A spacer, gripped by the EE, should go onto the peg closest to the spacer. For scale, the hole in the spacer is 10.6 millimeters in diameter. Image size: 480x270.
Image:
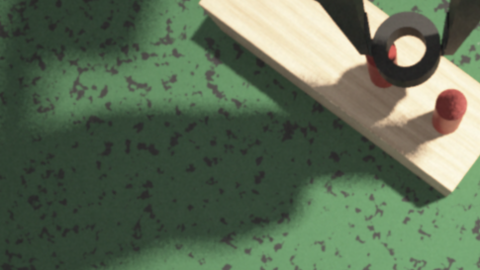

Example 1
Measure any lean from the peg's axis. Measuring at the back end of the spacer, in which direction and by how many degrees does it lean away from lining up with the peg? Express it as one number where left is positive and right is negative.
+5.7°
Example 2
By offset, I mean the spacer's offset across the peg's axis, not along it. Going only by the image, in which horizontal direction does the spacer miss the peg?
Rightward
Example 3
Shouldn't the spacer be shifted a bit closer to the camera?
No
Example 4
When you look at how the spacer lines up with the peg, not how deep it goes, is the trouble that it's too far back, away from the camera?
No
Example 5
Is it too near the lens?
Yes
